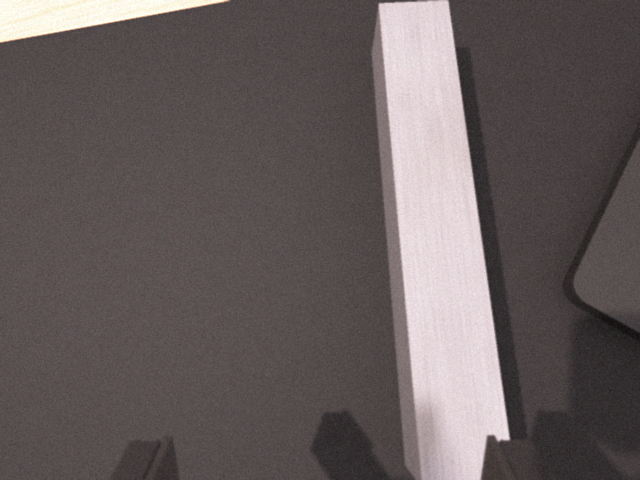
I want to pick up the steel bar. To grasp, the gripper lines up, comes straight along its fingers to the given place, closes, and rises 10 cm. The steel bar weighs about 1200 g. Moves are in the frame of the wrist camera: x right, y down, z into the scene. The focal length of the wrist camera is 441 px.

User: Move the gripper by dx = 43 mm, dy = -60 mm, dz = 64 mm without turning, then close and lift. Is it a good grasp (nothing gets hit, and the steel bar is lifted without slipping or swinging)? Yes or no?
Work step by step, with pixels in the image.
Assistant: Open fingertips: [347, 218] and [534, 216]
Their height above the table: 23 mm
Way in: clear.
The fingers overlap it by 15 mm from their tips.
Width at the pads: 29 mm
Once gripped, the pads press on it head-on.
Weight: about 1200 g
Center of mass: [427, 221]
The pads can hold that.
Answer: Yes
